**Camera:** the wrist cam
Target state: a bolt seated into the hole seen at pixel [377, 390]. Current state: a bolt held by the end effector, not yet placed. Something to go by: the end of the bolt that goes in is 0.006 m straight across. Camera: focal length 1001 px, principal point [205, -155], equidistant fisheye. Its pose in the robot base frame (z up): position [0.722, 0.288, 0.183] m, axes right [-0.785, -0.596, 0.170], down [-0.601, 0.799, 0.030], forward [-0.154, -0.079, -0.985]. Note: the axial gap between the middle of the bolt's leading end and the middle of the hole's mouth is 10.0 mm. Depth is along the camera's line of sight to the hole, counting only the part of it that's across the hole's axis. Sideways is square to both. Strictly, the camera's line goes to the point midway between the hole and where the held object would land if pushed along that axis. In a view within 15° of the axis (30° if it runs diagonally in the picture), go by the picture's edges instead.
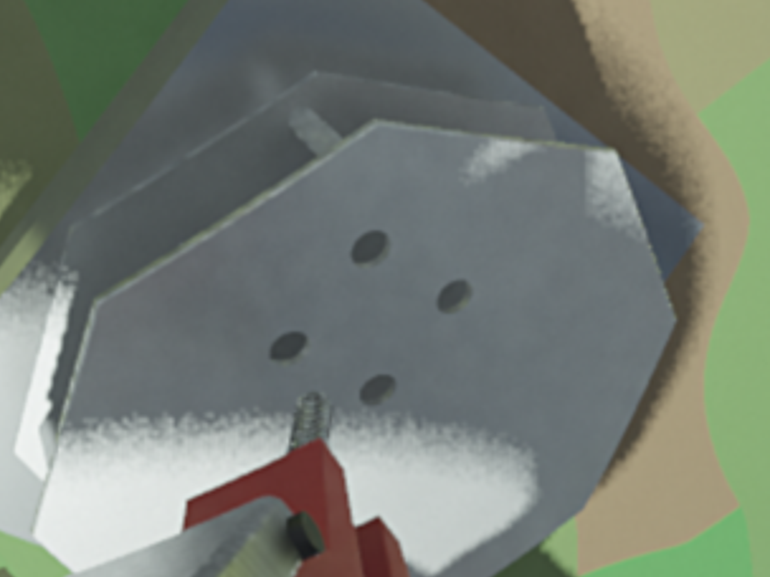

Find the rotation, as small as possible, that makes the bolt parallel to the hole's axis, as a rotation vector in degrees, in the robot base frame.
[11, -25, 2]
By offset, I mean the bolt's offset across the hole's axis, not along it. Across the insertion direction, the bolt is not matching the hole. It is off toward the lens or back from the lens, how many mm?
Toward the lens, 15.3 mm.
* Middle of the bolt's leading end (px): [314, 405]
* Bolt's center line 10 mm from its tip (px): [308, 438]
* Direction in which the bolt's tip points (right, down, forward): [0.18, 0.00, 0.98]
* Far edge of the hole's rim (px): [385, 401]
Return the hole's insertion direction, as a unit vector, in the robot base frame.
[0.14, 0.00, -0.99]
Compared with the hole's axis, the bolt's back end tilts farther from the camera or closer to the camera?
Closer
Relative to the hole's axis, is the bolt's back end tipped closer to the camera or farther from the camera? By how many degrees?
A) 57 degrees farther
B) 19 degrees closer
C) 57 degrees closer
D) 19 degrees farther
B
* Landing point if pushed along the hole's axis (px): [292, 371]
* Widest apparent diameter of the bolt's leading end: 36 px
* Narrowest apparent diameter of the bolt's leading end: 29 px
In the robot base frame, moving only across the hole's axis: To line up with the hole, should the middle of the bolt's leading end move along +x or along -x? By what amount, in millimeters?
17.9 mm -x
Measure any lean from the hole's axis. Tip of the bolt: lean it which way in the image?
Left
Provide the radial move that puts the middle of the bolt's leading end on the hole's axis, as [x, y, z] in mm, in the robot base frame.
[-17.9, -3.5, -2.4]
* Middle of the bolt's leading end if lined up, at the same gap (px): [402, 422]
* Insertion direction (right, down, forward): [-0.27, -0.11, 0.96]
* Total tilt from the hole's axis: 27 degrees
